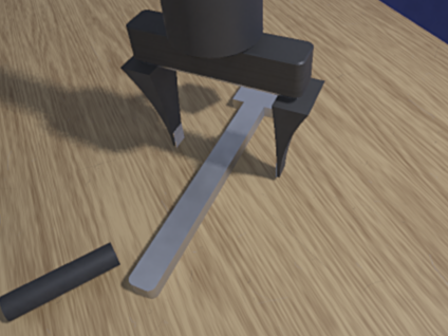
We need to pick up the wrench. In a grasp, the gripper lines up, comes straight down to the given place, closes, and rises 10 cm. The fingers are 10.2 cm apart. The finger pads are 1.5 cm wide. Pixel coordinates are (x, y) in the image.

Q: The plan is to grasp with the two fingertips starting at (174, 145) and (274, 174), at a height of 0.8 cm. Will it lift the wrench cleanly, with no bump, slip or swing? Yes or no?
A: Yes
